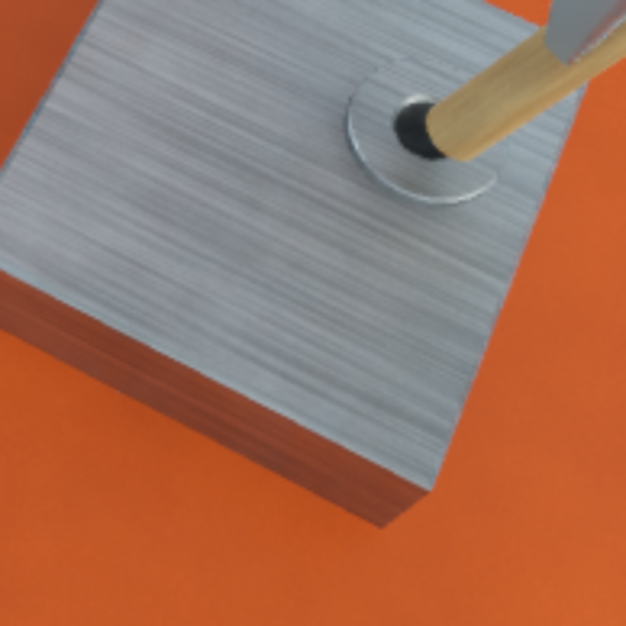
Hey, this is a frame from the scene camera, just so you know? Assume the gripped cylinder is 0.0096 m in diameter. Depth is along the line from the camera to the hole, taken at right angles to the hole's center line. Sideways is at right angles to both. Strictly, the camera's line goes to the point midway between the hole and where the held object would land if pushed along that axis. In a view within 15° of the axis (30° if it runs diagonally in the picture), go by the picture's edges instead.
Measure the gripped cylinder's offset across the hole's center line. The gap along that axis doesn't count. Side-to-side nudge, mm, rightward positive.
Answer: -3 mm
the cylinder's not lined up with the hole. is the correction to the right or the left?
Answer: to the left
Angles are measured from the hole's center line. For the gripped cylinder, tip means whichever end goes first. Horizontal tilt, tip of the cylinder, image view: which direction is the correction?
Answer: Right
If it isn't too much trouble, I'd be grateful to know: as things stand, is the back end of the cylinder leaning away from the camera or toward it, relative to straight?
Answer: Away
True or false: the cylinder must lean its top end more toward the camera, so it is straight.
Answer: True
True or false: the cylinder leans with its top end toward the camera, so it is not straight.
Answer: False
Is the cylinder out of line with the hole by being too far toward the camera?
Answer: Yes
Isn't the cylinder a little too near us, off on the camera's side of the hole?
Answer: Yes
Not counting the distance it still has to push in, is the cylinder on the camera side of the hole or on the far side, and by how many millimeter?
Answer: On the camera side, 4 mm.
